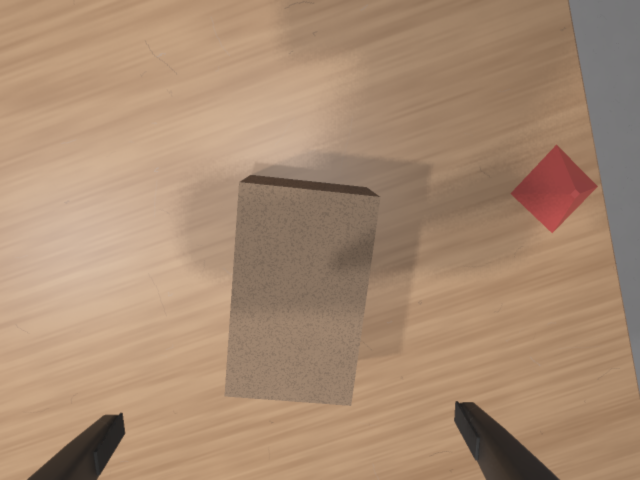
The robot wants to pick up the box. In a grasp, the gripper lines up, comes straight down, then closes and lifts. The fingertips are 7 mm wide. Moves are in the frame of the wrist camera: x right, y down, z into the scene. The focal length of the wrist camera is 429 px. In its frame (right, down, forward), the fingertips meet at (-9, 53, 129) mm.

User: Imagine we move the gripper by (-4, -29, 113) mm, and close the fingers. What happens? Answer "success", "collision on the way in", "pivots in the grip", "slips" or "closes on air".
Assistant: success

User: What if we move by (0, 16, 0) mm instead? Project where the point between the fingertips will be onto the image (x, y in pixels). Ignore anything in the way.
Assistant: (291, 468)

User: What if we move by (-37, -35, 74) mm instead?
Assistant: (224, 277)

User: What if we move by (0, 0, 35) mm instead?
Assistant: (297, 380)

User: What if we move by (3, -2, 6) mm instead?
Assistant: (303, 403)

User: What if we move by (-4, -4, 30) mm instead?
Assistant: (286, 372)

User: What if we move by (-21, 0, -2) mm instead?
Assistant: (221, 419)
